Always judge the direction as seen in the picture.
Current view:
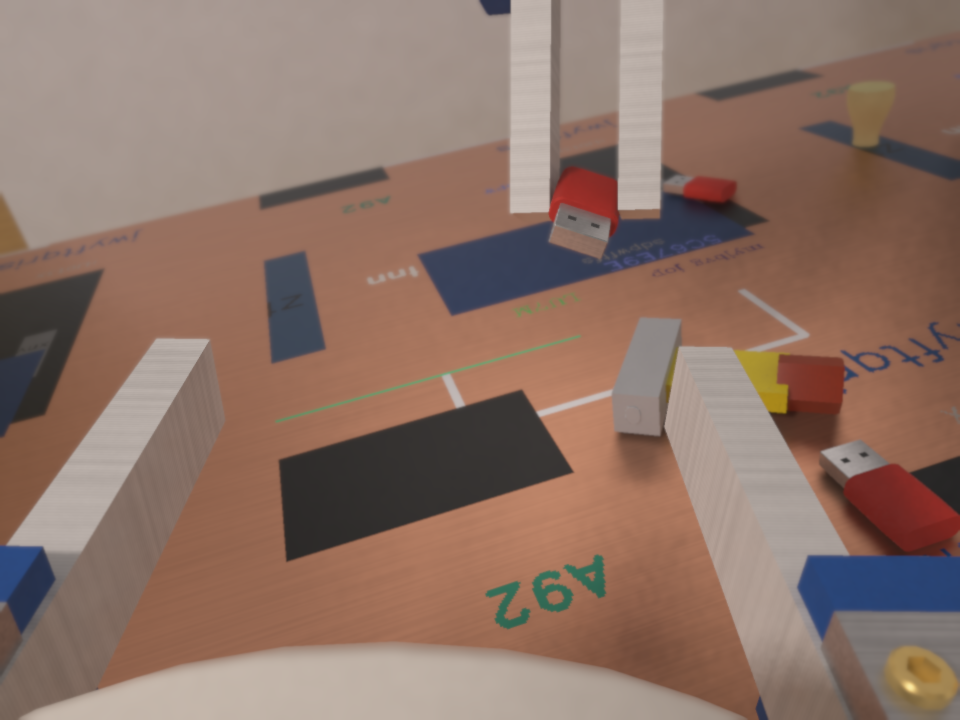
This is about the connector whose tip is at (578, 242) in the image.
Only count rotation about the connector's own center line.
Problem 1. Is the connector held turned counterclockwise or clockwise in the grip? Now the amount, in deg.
Clockwise, 21°
